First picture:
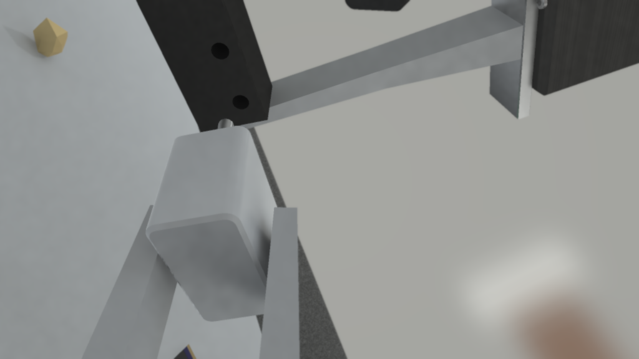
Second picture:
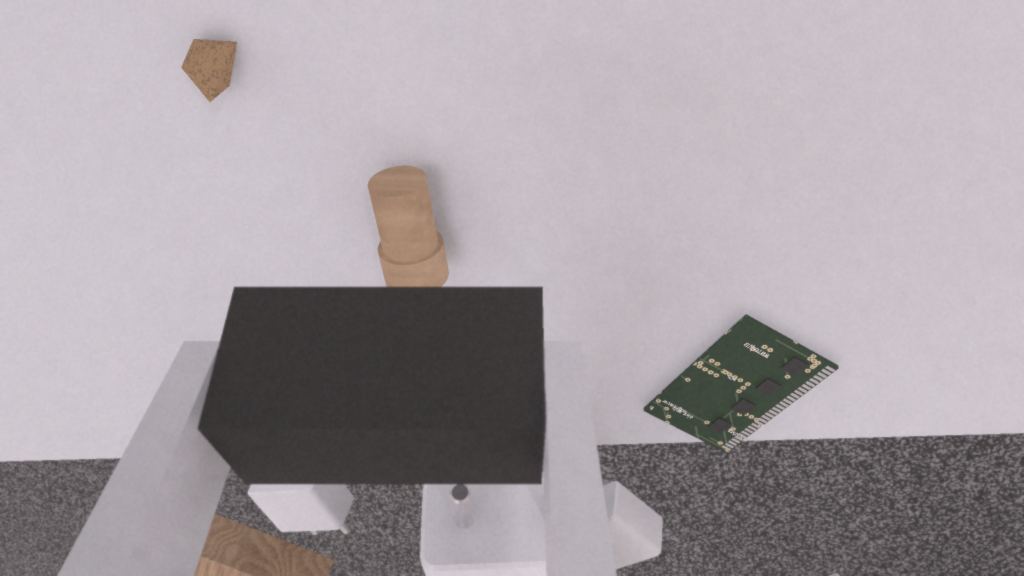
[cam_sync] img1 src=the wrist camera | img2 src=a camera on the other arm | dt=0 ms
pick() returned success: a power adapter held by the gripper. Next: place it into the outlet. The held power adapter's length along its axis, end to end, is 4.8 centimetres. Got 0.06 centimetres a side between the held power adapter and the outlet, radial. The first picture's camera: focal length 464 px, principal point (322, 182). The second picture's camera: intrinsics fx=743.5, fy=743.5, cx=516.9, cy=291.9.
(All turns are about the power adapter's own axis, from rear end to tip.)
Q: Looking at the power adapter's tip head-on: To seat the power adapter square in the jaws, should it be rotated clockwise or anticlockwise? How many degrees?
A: 12° anticlockwise
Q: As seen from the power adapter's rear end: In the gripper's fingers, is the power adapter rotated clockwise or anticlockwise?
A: anticlockwise
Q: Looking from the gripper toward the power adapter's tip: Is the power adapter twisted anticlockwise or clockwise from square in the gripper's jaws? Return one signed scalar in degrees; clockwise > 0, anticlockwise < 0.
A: -12
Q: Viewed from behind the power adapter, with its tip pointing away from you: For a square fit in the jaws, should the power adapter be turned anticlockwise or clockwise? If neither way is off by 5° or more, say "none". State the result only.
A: clockwise
